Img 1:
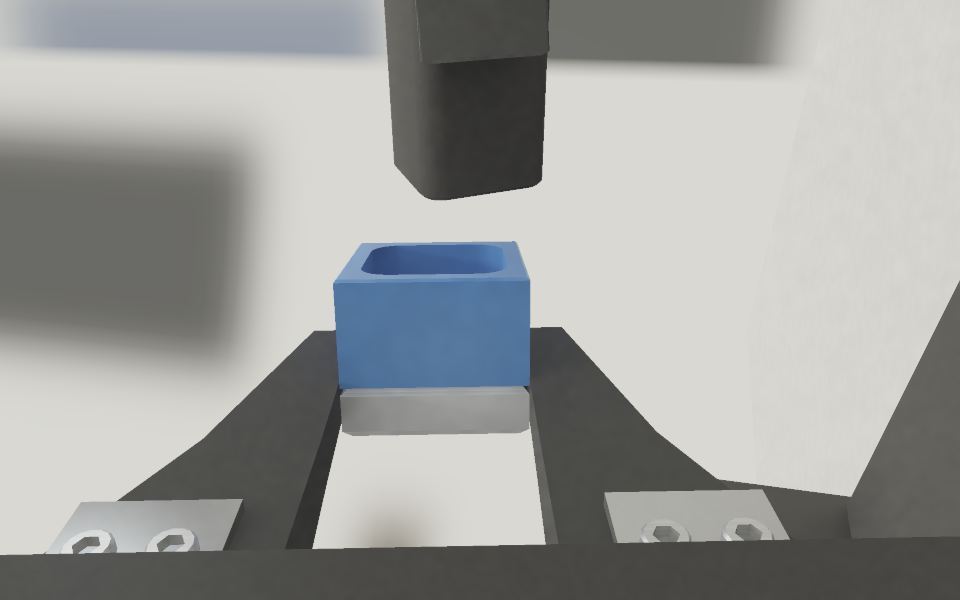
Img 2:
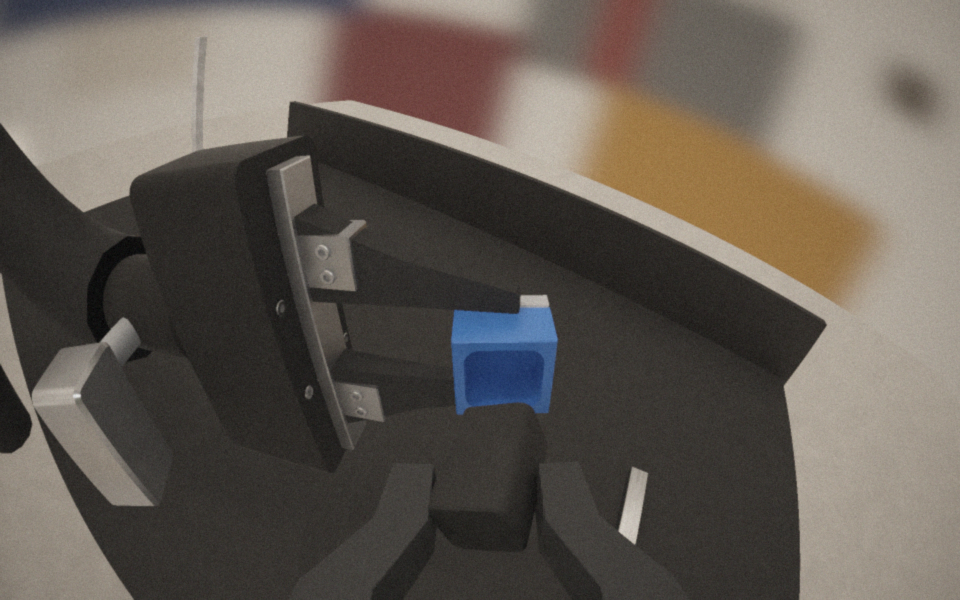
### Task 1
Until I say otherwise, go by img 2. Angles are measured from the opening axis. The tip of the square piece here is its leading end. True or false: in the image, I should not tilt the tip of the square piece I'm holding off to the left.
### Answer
False
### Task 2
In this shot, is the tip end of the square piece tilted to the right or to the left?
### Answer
It's tilted to the right.
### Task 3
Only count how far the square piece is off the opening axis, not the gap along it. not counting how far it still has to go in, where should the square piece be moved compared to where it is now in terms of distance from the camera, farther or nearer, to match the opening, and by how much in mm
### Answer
nearer, 5.0 mm
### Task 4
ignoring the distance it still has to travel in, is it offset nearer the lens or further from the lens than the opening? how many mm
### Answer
further from the lens, 5.0 mm
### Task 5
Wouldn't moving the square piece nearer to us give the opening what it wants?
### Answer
Yes
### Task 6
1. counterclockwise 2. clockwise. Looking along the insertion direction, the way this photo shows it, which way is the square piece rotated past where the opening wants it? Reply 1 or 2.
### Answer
1
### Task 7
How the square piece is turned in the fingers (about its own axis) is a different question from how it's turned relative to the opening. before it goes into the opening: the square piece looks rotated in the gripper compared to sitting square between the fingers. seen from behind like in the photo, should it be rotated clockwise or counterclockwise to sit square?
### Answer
clockwise
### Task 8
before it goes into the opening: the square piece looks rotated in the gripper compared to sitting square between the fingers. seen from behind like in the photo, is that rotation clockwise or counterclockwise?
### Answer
counterclockwise
